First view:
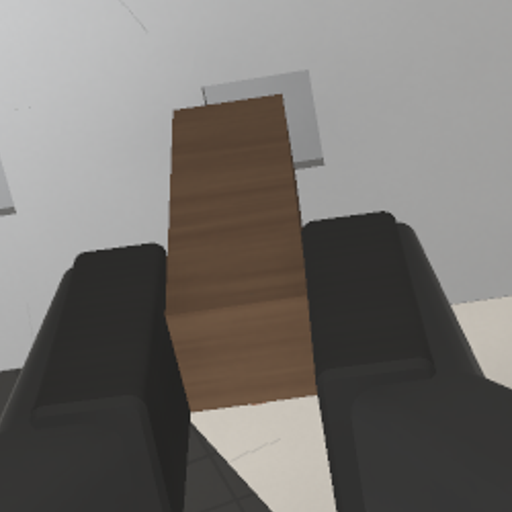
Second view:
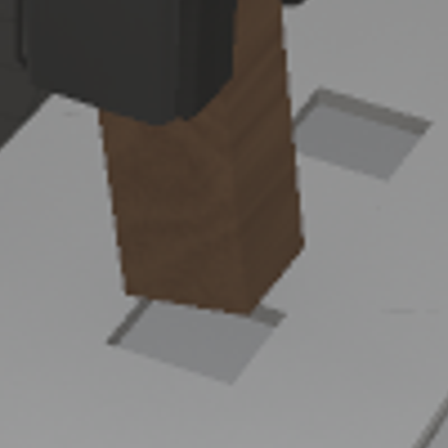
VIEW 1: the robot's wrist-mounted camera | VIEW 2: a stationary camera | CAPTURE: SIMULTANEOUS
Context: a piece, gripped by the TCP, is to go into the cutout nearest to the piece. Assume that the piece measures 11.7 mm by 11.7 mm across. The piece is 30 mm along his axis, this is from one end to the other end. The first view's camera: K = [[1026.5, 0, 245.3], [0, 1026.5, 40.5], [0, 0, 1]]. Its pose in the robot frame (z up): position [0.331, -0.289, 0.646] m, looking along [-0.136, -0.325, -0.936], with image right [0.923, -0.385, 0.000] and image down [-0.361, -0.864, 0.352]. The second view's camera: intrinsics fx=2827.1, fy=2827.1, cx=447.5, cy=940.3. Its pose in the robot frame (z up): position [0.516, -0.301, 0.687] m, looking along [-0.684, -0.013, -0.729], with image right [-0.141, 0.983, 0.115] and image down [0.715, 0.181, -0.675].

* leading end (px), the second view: (215, 271)
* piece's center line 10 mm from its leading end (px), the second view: (202, 166)
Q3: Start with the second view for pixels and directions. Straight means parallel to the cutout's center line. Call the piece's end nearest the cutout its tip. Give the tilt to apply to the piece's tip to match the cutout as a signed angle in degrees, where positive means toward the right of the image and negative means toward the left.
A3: -9°
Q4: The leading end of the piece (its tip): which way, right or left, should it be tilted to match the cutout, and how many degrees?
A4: Left, 9°
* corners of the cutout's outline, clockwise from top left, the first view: (201, 86), (308, 69), (324, 165), (221, 181)
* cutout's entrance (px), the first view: (263, 126)
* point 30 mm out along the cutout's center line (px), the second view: (216, 11)
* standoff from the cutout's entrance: 4.0 mm
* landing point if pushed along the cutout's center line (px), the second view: (212, 310)
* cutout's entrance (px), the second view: (196, 327)
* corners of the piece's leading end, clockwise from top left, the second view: (183, 227), (304, 247), (248, 316), (124, 295)
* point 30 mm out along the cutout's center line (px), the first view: (269, 279)
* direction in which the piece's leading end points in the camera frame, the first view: [-0.04, -0.50, 0.86]
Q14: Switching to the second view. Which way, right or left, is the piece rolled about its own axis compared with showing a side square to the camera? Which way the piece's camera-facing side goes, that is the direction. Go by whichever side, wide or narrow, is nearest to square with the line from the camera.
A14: left
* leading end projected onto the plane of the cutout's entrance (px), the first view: (236, 130)
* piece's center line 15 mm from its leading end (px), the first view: (241, 239)
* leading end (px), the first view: (236, 146)
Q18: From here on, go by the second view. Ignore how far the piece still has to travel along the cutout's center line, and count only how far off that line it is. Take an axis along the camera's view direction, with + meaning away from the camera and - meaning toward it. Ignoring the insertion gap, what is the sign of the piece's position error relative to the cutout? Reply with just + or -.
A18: +
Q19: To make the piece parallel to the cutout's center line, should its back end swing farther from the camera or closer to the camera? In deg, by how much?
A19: 3° closer
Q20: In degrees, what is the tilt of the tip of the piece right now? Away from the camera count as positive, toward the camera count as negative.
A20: -3°
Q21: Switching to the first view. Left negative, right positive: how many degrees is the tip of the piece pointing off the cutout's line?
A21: -2°
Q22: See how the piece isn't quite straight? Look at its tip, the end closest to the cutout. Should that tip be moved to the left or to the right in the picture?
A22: Right
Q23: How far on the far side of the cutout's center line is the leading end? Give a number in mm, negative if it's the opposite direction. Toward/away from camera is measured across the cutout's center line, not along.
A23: 0.4
